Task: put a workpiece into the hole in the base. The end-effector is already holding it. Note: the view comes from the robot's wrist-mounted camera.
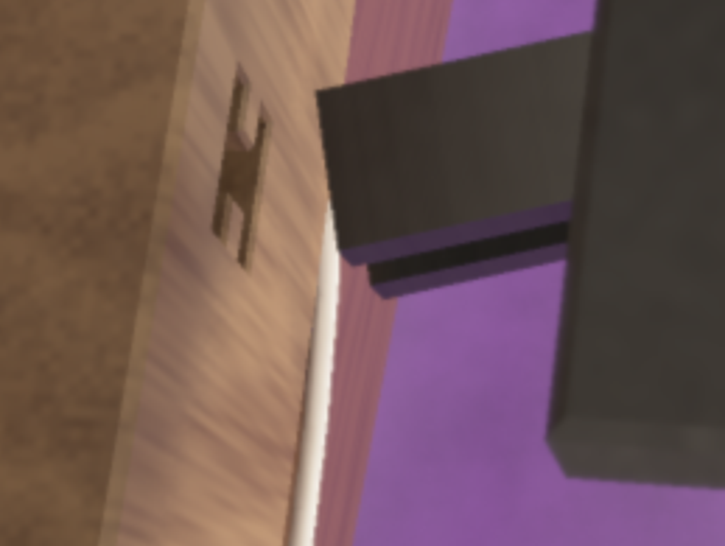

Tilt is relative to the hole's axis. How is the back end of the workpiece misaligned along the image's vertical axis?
Tilted up
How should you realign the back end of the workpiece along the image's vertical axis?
Tilt it down
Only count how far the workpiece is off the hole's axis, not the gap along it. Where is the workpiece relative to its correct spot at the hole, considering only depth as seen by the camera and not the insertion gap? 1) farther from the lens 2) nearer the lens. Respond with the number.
2
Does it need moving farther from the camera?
Yes.
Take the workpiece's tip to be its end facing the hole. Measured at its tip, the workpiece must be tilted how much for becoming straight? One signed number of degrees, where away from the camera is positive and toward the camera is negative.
-2°
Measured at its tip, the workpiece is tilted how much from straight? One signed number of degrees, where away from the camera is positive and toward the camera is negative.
+2°
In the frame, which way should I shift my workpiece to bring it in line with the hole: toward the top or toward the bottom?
top
